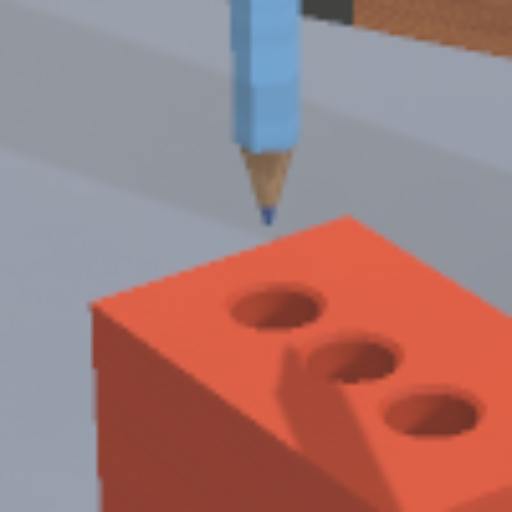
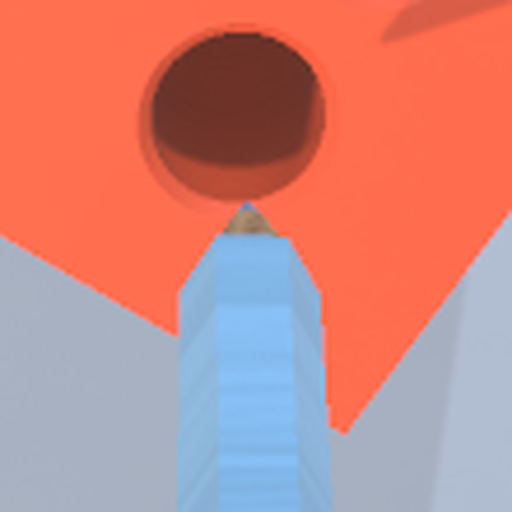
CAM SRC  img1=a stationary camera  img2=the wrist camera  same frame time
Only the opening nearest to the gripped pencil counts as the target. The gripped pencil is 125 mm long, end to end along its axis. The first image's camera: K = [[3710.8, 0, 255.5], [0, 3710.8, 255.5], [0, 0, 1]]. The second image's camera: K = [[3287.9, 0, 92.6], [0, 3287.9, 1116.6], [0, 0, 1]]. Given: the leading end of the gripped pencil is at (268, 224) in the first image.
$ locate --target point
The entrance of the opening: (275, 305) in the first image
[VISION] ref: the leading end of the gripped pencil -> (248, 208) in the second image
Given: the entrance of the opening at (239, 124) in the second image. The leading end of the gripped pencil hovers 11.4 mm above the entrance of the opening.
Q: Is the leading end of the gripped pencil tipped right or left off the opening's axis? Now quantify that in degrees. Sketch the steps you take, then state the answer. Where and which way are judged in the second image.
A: Leading end at (248, 208)
30 mm back along its center line: (253, 441)
If it were straight, that would be at (275, 435)
The difference has a component of 22.5 px left
At about 18.11 px/mm, that's 22.5 / 18.11 = 1.2 mm
Its tail end leans asin(1.2 / 30) = 2° that way, so its leading end points right
Answer: right, 2 deg
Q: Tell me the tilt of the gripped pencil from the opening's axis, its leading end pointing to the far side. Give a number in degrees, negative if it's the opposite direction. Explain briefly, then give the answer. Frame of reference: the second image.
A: If it were straight, the gripped pencil would be seen about 24° from end-on
It's seen about 25° from end-on
Its tail end leans 25 - 24 = 1° to the far side, so its leading end points to the near side
Answer: -1
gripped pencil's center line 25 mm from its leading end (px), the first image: (265, 41)
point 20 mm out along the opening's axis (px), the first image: (272, 164)
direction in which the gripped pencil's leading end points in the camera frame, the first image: [0.02, 0.90, 0.43]
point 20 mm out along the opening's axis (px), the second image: (254, 256)
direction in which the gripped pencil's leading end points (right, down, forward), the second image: [0.03, -0.64, 0.77]
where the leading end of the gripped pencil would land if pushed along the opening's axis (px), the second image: (239, 135)
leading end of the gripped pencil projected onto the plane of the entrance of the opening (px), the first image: (269, 304)
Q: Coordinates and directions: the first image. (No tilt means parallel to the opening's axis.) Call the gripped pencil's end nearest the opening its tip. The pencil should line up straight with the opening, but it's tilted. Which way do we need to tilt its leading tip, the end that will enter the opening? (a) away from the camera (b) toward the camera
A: a
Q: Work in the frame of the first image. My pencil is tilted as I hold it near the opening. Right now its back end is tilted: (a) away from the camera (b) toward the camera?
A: a
